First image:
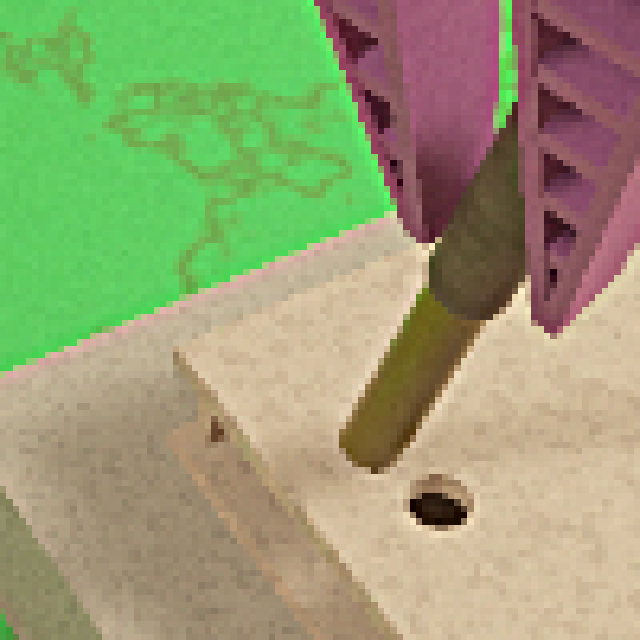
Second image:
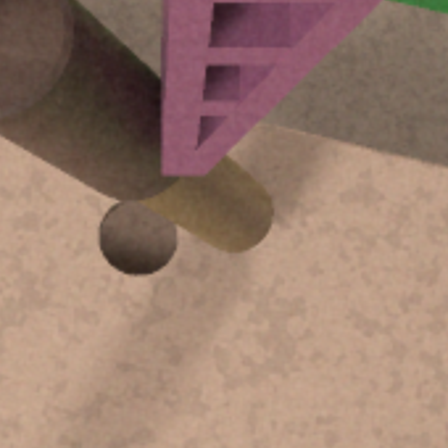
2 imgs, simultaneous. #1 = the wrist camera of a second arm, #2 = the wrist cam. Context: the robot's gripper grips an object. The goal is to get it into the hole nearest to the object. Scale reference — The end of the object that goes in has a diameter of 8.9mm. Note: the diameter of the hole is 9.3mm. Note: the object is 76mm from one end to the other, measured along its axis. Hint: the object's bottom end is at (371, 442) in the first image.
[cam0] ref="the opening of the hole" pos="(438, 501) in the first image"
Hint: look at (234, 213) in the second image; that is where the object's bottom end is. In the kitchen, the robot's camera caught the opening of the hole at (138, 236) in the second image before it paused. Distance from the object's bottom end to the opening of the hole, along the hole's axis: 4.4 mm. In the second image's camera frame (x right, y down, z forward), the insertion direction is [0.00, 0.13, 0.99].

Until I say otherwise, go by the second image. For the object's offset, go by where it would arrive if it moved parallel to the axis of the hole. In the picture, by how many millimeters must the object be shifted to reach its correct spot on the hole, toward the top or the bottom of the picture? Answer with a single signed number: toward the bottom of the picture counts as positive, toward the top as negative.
+2.0 mm

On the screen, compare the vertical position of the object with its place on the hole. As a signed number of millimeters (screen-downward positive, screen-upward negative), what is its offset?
-2.0 mm

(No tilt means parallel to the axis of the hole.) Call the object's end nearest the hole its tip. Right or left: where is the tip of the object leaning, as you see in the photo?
right

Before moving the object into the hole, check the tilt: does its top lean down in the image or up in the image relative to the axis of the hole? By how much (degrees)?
1 degree up

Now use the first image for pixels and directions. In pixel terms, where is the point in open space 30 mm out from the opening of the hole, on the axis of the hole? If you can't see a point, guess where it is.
(466, 350)

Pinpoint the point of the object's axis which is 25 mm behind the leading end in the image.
(427, 350)

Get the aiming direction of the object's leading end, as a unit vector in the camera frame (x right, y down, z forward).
[-0.18, 0.50, 0.85]

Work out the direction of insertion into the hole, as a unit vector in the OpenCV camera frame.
[-0.01, 0.68, 0.74]

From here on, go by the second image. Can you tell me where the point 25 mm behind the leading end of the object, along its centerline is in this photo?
(180, 174)

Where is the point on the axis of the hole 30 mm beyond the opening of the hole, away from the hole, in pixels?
(137, 195)

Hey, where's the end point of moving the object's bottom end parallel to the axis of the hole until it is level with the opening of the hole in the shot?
(232, 219)

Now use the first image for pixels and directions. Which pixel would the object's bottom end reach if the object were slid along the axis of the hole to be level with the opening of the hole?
(368, 463)

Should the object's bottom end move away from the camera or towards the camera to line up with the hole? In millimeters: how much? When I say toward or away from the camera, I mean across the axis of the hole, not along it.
4.6 mm towards

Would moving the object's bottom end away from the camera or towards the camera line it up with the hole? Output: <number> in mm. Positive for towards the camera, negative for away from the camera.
+4.6
